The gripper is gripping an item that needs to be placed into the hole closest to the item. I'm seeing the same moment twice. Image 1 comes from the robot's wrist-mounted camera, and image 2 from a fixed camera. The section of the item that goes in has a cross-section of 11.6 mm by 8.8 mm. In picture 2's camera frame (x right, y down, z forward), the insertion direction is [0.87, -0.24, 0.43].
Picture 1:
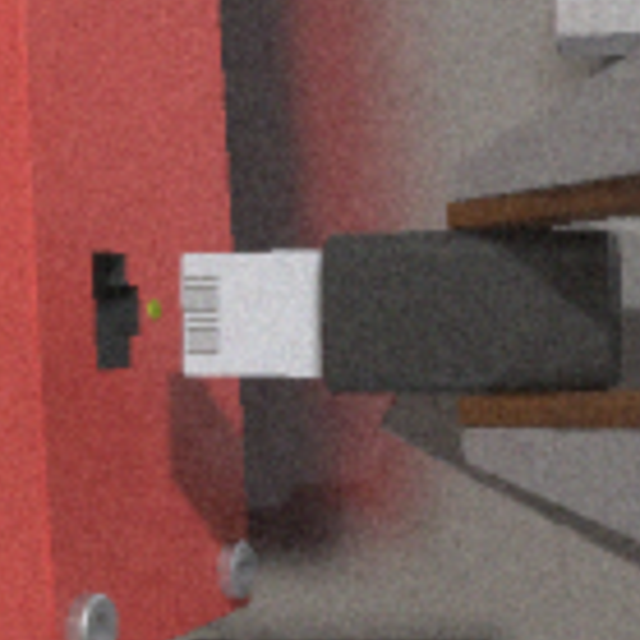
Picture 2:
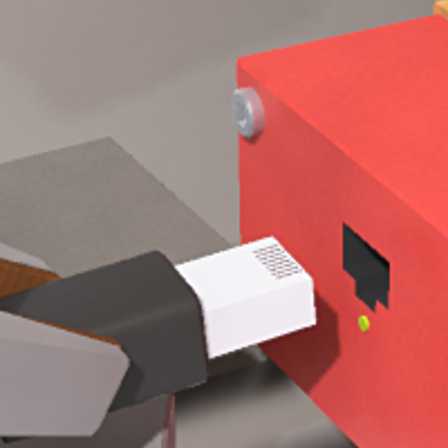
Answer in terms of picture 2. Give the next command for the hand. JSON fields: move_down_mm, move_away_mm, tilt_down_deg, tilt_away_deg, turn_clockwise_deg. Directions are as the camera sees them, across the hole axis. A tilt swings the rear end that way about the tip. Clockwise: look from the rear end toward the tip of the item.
{"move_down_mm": 0.7, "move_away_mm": -0.6, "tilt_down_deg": -2, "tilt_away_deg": -5, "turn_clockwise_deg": 0}
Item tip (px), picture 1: (194, 314)
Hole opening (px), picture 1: (111, 310)
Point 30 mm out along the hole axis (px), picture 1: (391, 292)
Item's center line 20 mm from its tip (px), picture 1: (392, 312)
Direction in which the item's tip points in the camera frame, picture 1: [-0.92, 0.03, 0.39]
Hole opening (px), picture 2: (365, 265)
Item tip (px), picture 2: (295, 279)
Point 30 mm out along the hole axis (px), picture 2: (147, 324)
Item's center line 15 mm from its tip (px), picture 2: (184, 314)
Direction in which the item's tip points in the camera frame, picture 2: [0.89, -0.29, 0.36]
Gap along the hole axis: 9.5 mm
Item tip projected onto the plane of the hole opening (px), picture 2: (362, 261)
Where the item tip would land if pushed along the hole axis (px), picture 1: (111, 319)
